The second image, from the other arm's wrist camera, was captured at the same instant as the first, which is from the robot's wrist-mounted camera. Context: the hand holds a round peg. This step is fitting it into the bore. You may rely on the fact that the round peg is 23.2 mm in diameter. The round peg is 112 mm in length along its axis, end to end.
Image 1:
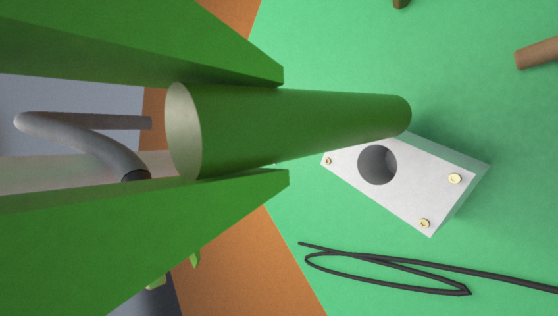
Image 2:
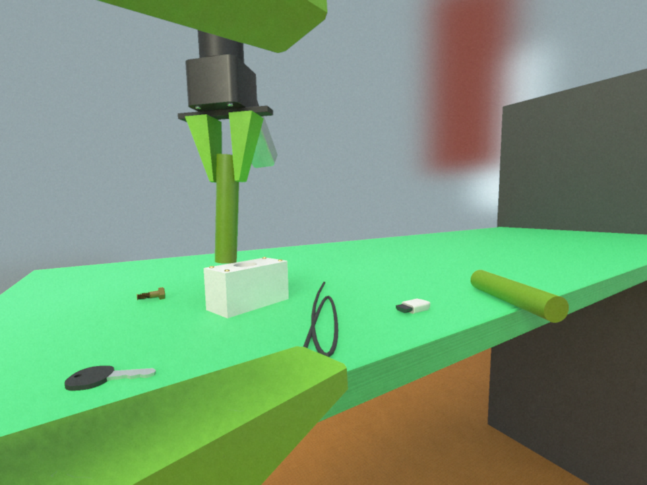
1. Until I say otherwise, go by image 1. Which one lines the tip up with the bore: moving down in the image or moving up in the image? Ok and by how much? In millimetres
27.0 mm down
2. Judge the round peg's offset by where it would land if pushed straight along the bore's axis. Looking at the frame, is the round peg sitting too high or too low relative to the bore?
Too high
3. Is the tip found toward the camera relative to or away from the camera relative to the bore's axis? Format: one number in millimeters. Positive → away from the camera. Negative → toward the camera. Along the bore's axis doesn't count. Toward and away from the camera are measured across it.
-8.6
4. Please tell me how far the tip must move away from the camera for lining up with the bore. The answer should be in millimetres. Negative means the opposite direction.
8.6
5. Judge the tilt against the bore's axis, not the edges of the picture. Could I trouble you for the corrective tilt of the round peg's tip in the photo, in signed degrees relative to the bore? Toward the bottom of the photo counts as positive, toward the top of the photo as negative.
+4.7°
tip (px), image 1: (388, 116)
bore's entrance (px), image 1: (375, 165)
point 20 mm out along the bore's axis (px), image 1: (357, 168)
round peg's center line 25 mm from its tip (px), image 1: (366, 118)
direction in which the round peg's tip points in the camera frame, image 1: [0.75, -0.16, 0.64]
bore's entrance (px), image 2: (245, 264)
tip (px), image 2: (225, 261)
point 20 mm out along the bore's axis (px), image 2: (244, 245)
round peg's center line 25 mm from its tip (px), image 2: (226, 238)
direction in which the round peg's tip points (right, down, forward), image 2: [-0.06, 0.99, 0.13]
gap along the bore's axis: 1.1 mm
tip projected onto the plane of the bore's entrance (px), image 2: (225, 262)
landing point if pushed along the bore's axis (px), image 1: (389, 116)
